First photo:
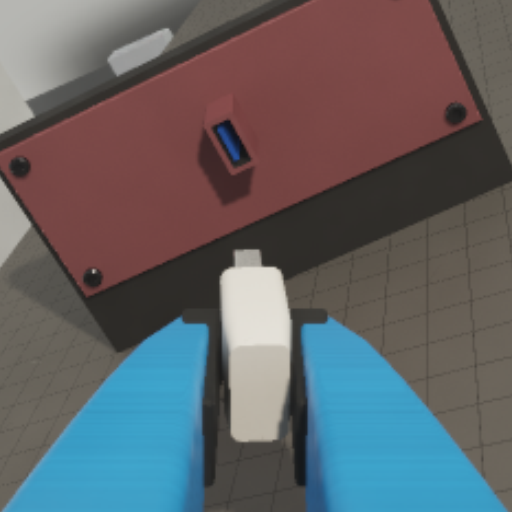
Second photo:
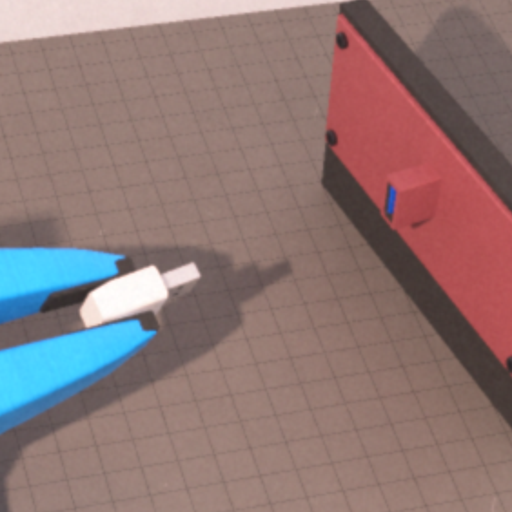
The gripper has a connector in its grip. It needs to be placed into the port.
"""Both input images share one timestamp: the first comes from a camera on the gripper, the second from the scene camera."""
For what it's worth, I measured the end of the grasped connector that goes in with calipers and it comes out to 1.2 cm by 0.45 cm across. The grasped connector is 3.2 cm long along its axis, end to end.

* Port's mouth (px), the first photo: (231, 144)
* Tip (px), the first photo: (247, 279)
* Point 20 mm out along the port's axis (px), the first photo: (229, 178)
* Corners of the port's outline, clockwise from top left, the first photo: (210, 127), (229, 118), (252, 160), (234, 169)
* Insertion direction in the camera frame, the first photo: [0.00, -0.34, 0.94]
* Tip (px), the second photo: (192, 277)
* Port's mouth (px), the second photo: (389, 202)
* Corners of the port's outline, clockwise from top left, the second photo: (387, 180), (396, 191), (392, 224), (383, 213)
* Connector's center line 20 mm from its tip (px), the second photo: (129, 300)
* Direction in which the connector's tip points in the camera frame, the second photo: [0.85, -0.36, 0.39]
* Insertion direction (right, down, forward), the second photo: [0.88, -0.31, 0.35]
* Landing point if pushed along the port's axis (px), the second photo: (397, 213)
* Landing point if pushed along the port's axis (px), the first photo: (249, 136)

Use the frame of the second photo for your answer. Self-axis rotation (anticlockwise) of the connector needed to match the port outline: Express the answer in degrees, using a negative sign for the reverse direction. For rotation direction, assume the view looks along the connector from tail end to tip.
+27

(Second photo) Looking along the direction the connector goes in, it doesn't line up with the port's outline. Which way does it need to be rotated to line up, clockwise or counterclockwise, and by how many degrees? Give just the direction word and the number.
counterclockwise 27

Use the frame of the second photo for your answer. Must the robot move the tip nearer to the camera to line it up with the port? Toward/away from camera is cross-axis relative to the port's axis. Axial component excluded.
No

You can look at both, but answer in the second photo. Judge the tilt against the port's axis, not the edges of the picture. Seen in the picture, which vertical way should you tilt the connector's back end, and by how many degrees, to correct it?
Up, 3°

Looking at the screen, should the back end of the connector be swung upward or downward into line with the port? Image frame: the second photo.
upward

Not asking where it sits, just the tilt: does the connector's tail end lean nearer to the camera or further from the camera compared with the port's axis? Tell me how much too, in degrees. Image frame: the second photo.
Nearer, 3°

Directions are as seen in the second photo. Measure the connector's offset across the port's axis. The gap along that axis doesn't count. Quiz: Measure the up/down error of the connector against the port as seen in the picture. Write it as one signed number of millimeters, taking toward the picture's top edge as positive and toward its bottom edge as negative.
-3.7 mm

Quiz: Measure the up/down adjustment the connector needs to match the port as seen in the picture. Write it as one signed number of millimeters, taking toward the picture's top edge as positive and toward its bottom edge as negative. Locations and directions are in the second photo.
+3.7 mm

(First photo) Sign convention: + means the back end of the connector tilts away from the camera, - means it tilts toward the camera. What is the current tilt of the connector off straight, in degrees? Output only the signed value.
-2
